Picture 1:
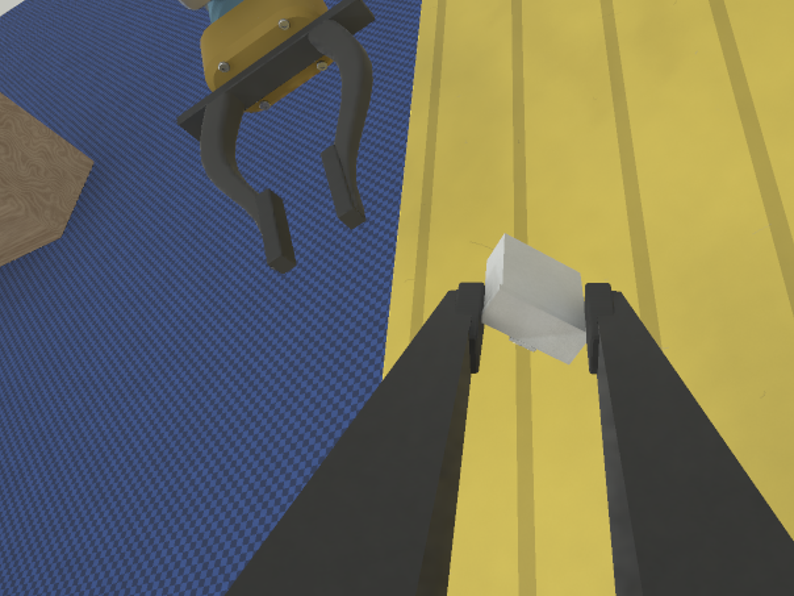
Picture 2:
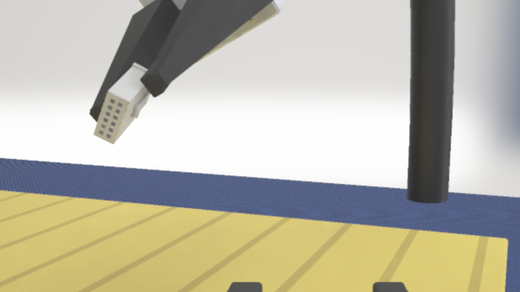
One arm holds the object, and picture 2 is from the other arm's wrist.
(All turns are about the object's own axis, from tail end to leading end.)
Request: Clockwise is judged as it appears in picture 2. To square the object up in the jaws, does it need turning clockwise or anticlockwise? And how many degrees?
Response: 31 degrees clockwise

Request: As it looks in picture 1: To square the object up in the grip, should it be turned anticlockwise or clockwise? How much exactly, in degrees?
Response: 31 degrees anticlockwise

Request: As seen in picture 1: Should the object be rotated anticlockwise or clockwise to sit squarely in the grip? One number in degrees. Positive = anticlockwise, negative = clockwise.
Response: 31
